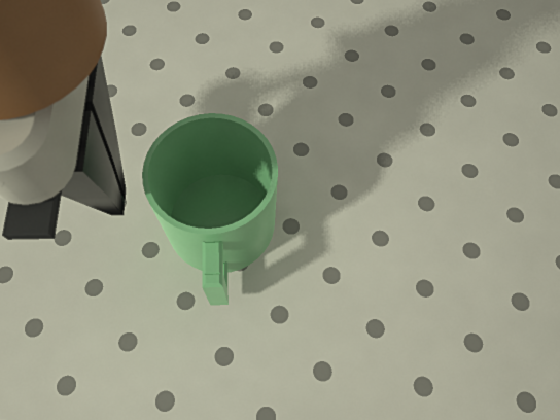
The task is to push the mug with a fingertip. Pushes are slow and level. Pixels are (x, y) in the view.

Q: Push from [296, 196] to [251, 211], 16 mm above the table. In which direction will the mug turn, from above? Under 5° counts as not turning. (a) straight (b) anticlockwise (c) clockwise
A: a
